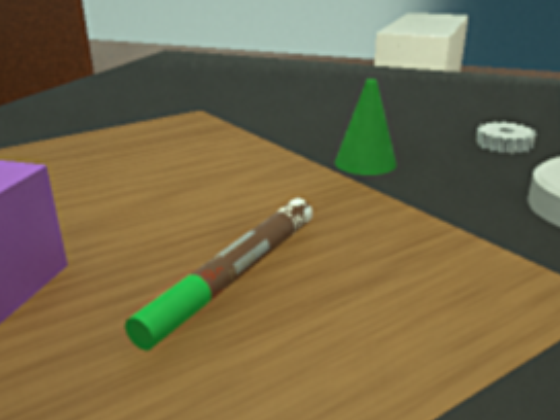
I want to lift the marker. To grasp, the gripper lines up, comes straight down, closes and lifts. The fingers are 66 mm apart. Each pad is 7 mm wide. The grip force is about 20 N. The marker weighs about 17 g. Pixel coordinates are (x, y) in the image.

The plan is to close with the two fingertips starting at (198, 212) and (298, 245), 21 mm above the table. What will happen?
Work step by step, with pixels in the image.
Way in: clear.
Between the pads: nothing. They close 5 mm short of it.
Answer: The fingers miss it, and close on air.
